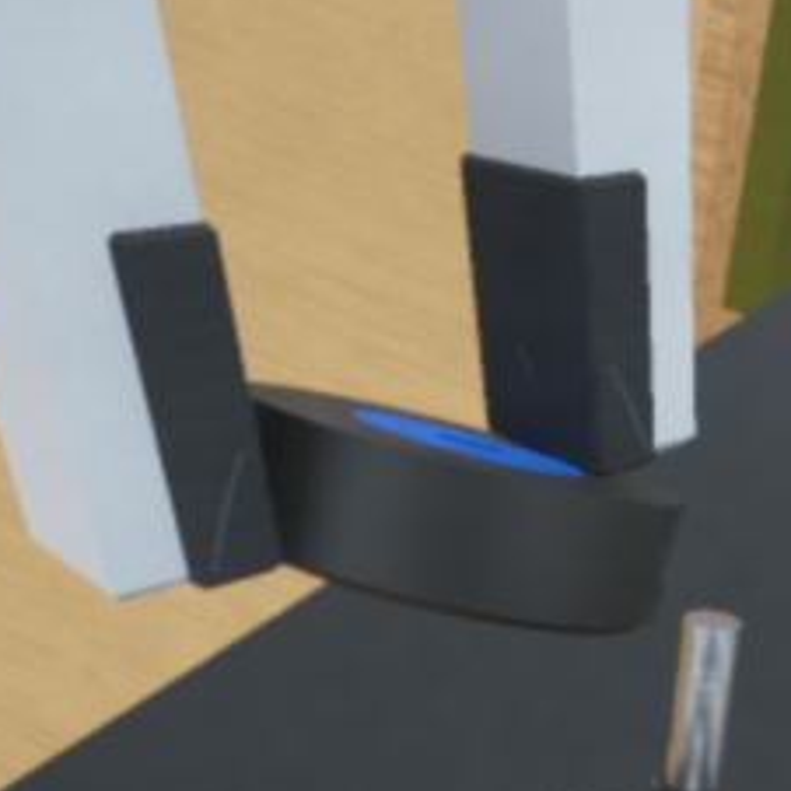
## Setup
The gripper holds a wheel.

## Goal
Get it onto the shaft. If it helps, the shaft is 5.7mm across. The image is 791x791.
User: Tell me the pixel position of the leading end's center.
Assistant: (445, 571)
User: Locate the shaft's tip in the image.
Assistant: (713, 620)
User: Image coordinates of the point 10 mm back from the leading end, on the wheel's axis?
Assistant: (468, 454)
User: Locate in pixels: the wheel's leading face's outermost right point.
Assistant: (654, 623)
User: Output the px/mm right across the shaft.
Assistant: 10.1
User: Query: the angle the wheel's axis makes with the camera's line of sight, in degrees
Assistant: 80°
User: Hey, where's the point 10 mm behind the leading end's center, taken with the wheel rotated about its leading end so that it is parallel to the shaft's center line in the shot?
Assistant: (449, 453)
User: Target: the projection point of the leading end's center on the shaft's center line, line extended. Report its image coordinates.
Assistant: (720, 562)
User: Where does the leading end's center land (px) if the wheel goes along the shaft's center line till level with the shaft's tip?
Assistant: (443, 635)
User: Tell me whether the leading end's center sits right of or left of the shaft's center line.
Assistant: Left
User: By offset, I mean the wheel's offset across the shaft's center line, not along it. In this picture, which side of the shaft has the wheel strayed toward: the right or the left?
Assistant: It has strayed toward the left.
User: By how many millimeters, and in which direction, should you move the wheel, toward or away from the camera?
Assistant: 13 mm away from the camera
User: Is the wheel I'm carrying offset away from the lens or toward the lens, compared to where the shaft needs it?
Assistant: It's offset toward the lens.
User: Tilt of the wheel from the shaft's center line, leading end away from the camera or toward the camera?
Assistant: Toward
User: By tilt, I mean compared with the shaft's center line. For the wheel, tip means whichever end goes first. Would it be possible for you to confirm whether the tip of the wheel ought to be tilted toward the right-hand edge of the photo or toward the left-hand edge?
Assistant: It ought to be tilted toward the right-hand edge.
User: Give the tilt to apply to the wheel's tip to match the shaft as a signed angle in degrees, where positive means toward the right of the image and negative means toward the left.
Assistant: +8°
